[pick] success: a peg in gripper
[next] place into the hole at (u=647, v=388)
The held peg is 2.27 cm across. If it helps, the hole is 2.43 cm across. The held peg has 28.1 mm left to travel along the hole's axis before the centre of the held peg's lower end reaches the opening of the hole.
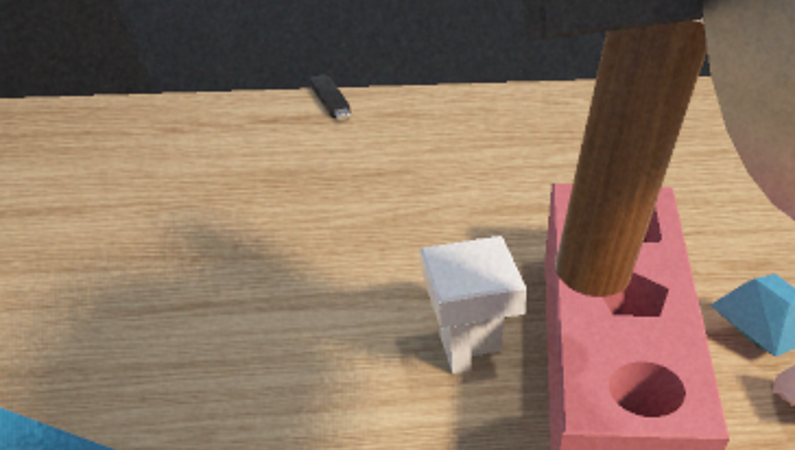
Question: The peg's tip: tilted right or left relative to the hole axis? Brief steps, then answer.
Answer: Tip at [591, 276]
50 mm back along its center line: [642, 93]
If it were straight, that would be at [620, 94]
The difference has a component of 20.7 px right
At about 4.27 px/mm, that's 20.7 / 4.27 = 4.8 mm
Its back end leans asin(4.8 / 50) = 6° that way, so its tip points left
Answer: left
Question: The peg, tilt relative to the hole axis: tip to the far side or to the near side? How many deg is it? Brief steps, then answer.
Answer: If it were straight, the peg would be seen about 54° from end-on
It's seen about 57° from end-on
Its back end leans 57 - 54 = 3° to the far side, so its tip points to the near side
Answer: 3 deg to the near side
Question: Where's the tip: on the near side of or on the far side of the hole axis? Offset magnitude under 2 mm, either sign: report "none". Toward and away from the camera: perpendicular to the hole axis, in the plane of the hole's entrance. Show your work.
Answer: Tip at [591, 276], hole at [647, 388]
Gap along the axis ≈ 28.1 mm
Pushed straight in, it lands at [579, 348]
Its miss has a component of 26.6 px to the far side
Scale that way ≈ 2.16 px/mm
Offset = 26.6 / 2.16 = 12.3 mm
Answer: far side
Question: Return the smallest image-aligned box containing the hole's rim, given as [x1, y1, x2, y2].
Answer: [608, 361, 685, 417]
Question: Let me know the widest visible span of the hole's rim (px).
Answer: 77
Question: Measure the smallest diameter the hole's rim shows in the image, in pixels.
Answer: 54
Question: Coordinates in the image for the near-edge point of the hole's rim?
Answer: [642, 416]
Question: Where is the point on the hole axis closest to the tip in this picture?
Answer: [667, 317]
